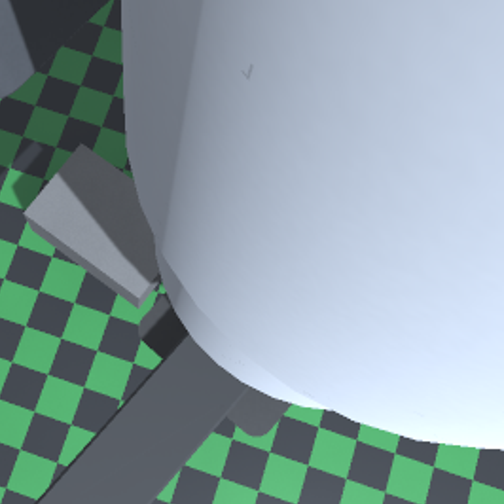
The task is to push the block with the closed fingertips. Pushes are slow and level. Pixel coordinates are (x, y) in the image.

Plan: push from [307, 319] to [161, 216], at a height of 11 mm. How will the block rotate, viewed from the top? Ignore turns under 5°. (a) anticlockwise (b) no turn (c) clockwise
a
